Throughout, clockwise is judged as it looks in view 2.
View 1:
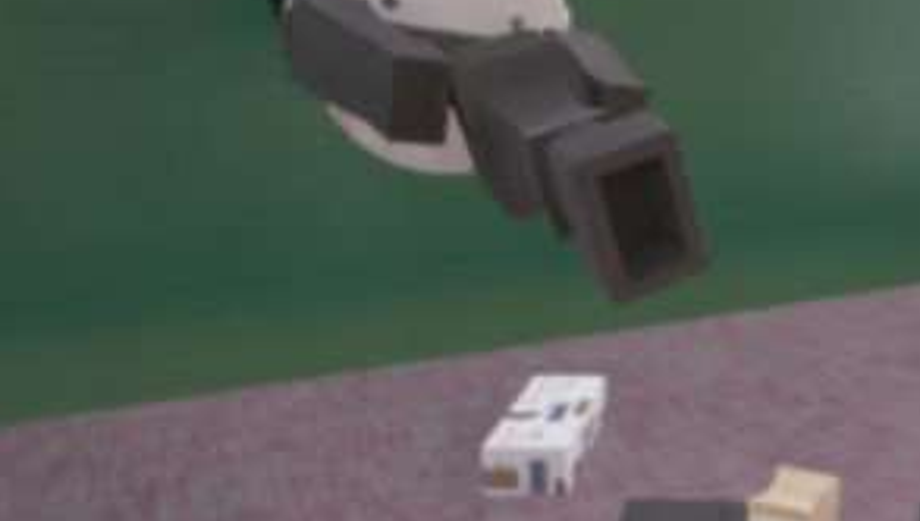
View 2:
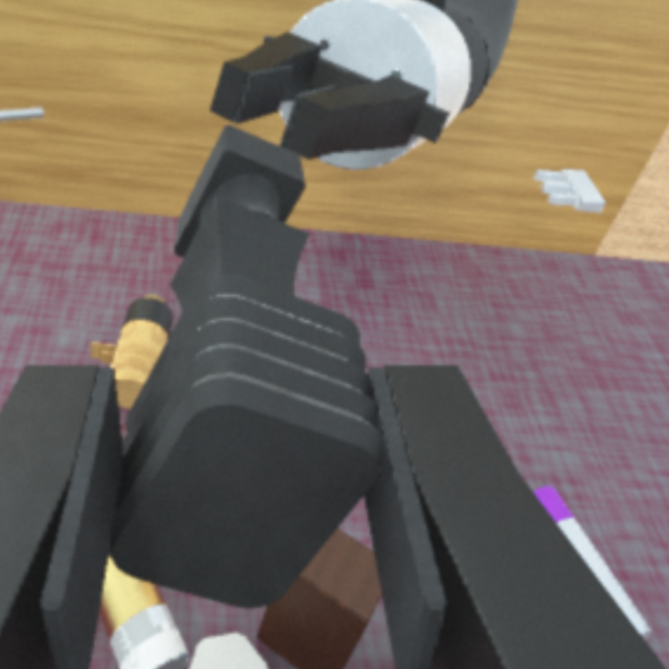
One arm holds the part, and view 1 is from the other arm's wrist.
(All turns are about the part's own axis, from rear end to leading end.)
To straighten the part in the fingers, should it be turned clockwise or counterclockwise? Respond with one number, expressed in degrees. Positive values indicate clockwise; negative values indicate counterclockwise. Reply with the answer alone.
-25
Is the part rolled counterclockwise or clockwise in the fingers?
clockwise
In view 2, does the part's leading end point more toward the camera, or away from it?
away
